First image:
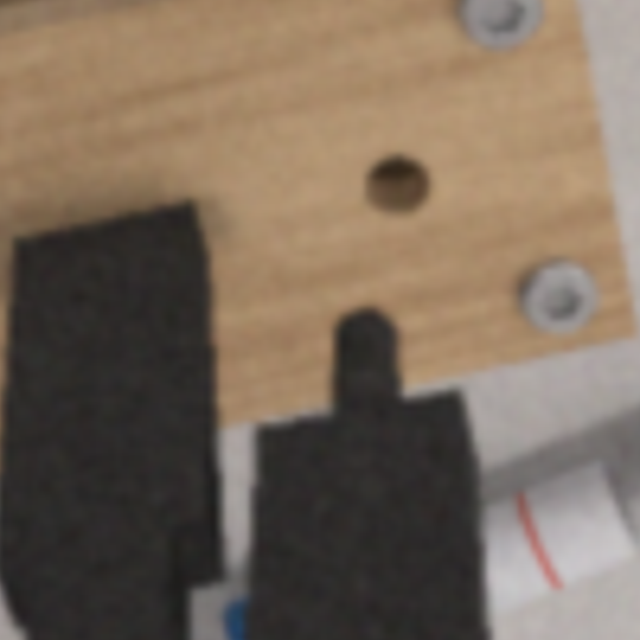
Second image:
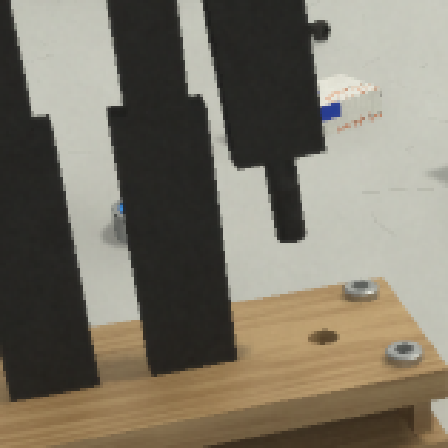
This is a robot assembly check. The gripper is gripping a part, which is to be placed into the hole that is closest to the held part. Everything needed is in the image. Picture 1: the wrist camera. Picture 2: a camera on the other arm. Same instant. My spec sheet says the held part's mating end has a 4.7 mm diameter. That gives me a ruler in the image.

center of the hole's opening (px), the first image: [397, 185]
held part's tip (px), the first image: [365, 335]
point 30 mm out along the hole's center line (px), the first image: [435, 401]
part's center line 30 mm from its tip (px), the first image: [368, 595]
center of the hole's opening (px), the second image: [323, 337]
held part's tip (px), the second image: [291, 236]
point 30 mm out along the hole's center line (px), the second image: [309, 159]
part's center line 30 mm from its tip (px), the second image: [259, 40]
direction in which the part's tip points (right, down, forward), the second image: [0.09, 0.82, 0.56]
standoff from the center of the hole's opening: 18.5 mm
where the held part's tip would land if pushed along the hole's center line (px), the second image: [301, 344]
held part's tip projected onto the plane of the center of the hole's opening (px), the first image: [347, 207]

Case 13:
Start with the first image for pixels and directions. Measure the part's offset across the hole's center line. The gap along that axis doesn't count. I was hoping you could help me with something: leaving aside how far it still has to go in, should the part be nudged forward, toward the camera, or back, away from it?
forward

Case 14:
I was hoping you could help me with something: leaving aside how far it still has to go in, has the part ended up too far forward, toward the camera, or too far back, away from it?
back

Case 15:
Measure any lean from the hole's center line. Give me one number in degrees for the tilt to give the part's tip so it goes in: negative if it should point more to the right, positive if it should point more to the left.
+4°

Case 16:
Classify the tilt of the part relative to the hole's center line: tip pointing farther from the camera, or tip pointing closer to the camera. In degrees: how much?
farther, 1 degree
